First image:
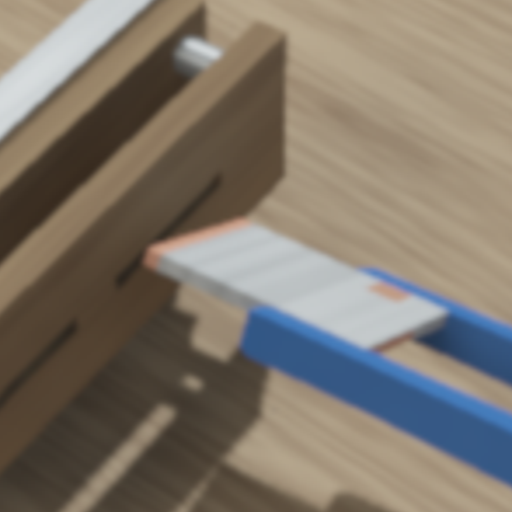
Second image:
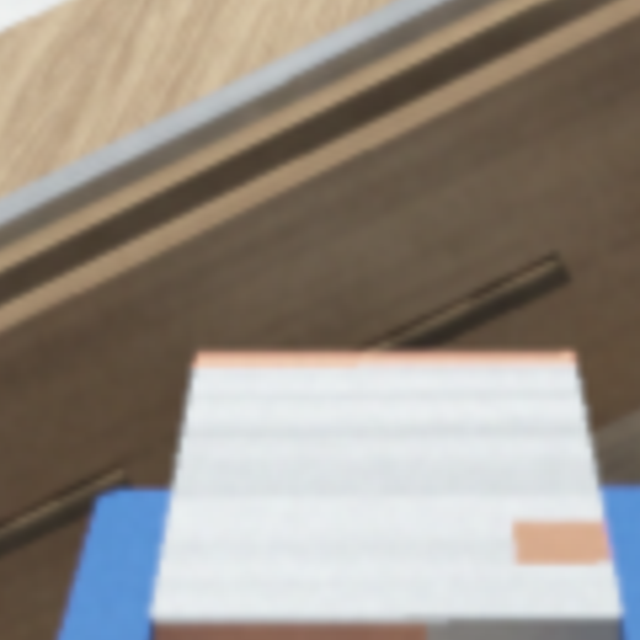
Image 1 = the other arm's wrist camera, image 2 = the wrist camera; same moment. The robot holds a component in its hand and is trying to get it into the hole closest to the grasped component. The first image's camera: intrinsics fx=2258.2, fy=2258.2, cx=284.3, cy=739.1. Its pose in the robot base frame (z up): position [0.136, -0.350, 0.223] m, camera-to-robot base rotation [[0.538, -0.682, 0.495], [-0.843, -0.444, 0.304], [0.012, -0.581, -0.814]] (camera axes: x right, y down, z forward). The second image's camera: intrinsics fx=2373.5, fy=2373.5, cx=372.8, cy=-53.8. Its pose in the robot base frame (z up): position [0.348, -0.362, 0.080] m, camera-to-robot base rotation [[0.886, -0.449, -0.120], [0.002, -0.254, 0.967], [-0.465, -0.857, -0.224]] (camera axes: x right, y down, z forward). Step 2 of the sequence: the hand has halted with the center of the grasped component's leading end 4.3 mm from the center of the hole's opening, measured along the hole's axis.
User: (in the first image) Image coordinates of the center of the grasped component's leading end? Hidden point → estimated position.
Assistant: (193, 240)
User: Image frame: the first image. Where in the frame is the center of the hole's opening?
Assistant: (169, 230)
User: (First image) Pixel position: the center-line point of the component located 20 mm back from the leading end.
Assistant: (325, 299)
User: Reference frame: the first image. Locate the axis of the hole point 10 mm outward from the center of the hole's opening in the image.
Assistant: (233, 259)
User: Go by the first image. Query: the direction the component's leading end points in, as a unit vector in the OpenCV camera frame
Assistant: [-0.84, -0.44, 0.30]
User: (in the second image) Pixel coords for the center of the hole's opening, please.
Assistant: (399, 346)
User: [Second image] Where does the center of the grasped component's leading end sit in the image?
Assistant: (385, 368)
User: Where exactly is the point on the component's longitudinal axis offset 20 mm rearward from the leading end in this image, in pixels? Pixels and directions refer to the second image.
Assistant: (385, 520)
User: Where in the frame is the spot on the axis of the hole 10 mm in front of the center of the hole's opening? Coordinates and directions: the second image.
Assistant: (400, 413)
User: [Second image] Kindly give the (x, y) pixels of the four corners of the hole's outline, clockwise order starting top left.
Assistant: (228, 409), (556, 251), (572, 281), (245, 439)
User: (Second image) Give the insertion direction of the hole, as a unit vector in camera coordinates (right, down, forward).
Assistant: [0.00, -0.25, 0.97]
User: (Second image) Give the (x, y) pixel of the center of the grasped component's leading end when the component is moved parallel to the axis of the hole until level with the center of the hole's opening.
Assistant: (384, 340)
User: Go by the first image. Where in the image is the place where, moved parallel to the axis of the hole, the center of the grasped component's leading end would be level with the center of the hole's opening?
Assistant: (166, 228)
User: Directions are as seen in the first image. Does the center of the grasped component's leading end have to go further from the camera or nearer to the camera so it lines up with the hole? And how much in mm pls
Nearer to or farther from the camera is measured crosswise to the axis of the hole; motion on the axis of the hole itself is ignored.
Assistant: 1.0 mm further
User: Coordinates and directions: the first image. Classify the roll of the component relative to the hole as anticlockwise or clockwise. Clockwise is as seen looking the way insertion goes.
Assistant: Clockwise
